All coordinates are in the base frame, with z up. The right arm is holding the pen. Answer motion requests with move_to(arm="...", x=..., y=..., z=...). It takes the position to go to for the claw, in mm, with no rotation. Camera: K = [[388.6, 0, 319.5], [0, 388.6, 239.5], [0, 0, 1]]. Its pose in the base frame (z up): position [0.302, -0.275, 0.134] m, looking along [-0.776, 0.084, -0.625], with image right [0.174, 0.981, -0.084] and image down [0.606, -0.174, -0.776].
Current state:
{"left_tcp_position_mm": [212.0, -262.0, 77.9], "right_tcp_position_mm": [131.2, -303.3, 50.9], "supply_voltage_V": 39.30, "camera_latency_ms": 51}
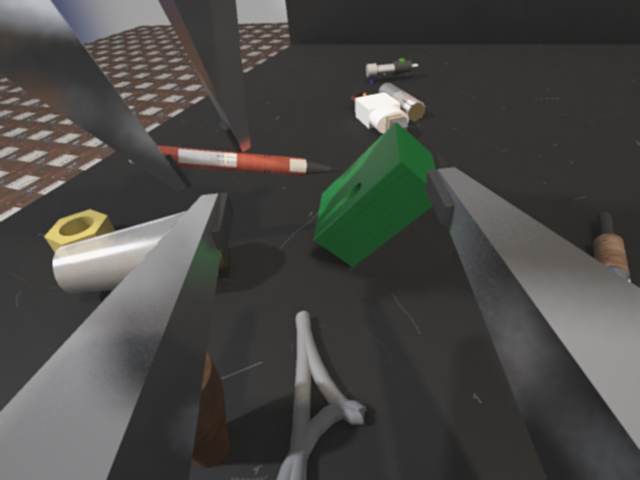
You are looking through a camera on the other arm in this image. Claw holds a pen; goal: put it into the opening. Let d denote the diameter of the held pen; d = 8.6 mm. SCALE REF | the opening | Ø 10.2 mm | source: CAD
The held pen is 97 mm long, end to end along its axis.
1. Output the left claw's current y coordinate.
-262.0

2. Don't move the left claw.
move_to(arm="left", x=212.0, y=-262.0, z=77.9)
